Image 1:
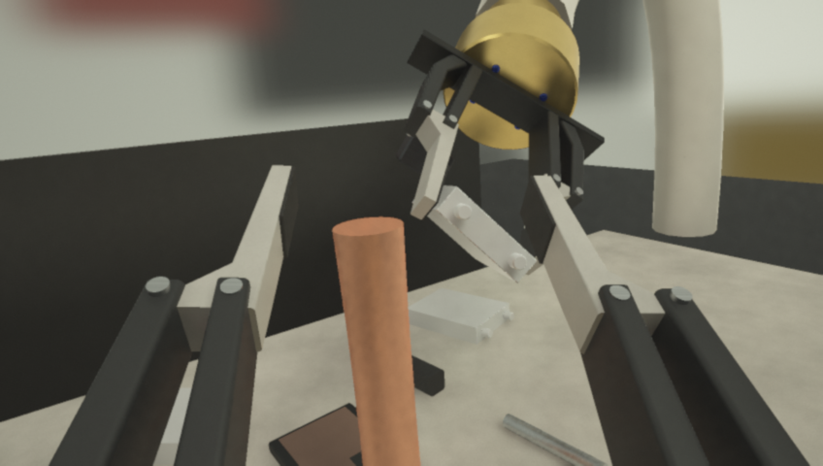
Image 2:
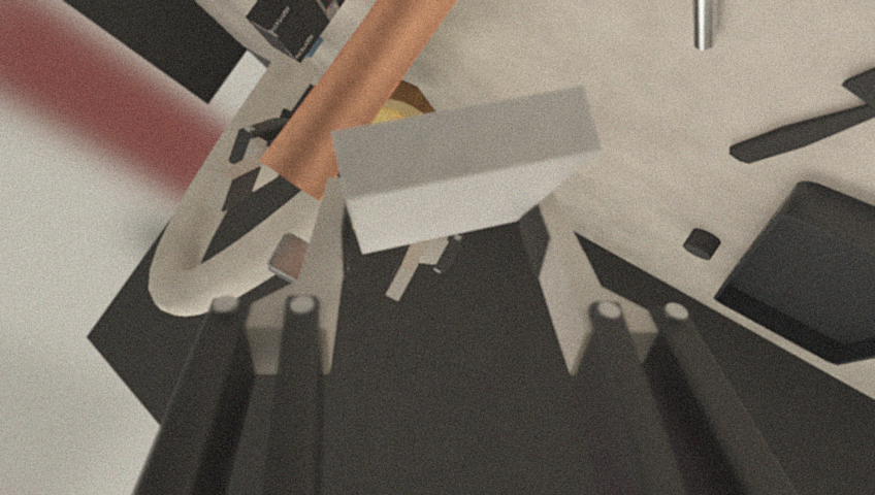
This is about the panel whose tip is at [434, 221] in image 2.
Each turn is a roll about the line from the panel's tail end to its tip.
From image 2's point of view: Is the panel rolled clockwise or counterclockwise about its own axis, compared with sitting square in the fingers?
Counterclockwise

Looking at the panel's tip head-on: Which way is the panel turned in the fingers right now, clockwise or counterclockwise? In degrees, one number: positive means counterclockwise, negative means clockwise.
-14

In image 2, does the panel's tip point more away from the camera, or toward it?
Away

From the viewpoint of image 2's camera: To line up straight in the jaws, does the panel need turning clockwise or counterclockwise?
Clockwise

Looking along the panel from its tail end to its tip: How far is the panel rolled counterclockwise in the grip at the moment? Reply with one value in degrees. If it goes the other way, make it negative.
14
